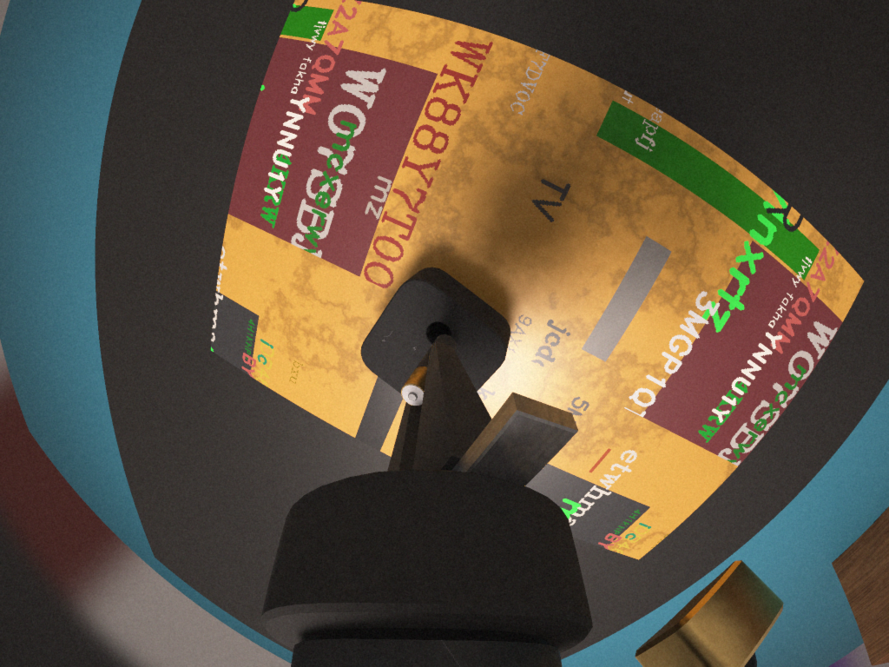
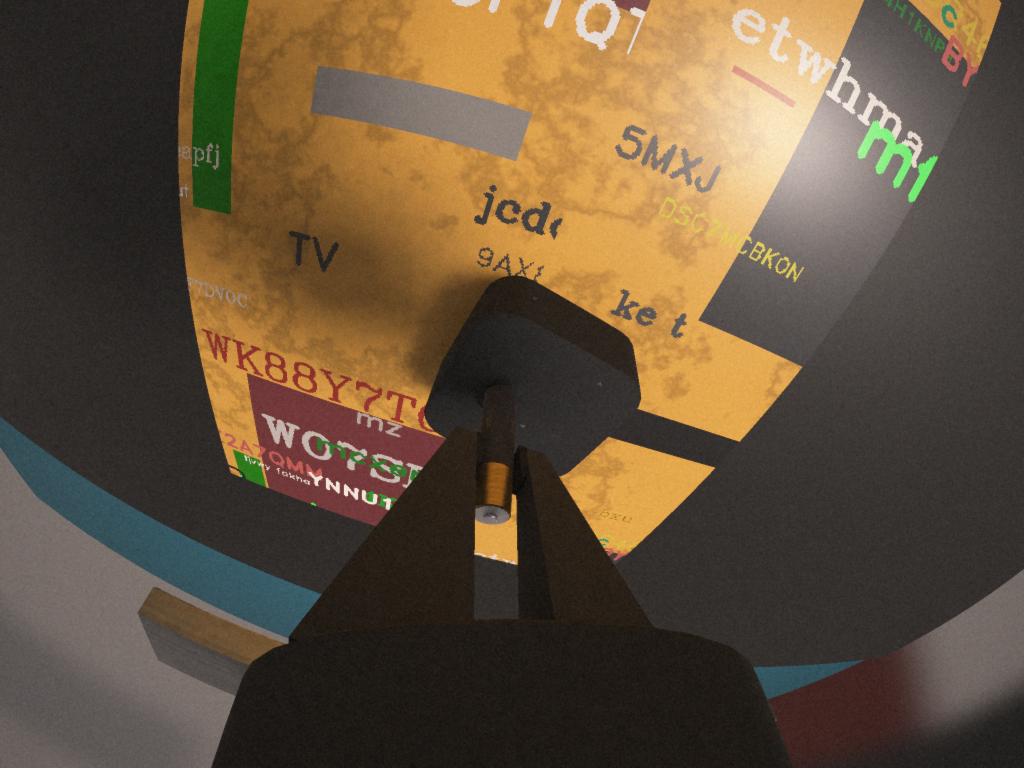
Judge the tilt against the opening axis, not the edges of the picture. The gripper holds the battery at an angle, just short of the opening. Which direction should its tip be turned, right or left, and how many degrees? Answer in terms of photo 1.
Left, 3.0 degrees

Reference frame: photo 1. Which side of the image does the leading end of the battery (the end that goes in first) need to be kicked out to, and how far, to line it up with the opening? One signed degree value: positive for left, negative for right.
3.0°

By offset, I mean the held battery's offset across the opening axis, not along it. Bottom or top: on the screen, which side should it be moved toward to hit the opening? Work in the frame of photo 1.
top

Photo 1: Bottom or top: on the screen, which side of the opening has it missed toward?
bottom

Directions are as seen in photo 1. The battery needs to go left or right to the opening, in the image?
Left

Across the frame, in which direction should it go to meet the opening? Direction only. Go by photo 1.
left

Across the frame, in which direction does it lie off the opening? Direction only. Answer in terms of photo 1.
right

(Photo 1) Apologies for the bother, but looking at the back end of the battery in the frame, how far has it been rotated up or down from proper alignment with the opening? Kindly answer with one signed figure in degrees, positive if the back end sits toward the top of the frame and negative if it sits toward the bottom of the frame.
-3.7°

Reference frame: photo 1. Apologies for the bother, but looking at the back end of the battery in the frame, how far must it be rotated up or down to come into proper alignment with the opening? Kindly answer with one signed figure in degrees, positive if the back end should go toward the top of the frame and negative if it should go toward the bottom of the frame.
+3.7°

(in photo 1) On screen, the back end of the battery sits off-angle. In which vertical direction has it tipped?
Down
